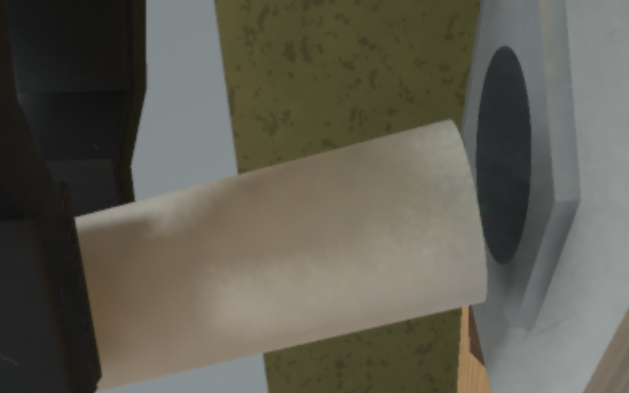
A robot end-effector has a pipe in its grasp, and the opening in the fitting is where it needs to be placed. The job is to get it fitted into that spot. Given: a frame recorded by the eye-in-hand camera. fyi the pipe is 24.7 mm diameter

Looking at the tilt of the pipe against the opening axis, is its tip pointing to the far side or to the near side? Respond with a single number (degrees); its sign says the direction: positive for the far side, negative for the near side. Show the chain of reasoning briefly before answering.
If it were straight, the pipe would be seen about 78° from end-on
It's seen about 82° from end-on
Its rear end leans 82 - 78 = 4° to the far side, so its tip points to the near side
Answer: -4
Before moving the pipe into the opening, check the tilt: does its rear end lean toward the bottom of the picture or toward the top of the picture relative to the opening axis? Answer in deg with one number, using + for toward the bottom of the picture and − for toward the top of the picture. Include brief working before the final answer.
Tip at (465, 213)
50 mm back along its center line: (125, 297)
If it were straight, that would be at (103, 244)
The difference has a component of 57.4 px toward the bottom of the picture
At about 7.26 px/mm, that's 57.4 / 7.26 = 7.9 mm
Its rear end leans asin(7.9 / 50) = 9° that way, so its tip points toward the top of the picture
Answer: 9
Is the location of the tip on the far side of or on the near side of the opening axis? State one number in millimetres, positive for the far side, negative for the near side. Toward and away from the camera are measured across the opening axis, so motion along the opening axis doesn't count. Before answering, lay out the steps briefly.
Tip at (465, 213), opening at (500, 160)
Gap along the axis ≈ 4.7 mm
Pushed straight in, it lands at (499, 211)
Its miss has a component of 1.3 px to the far side
Scale that way ≈ 1.97 px/mm
Offset = 1.3 / 1.97 = 0.7 mm
Answer: 0.7
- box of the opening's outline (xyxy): [476, 46, 531, 264]
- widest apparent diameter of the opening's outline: 218 px
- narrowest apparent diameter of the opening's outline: 55 px
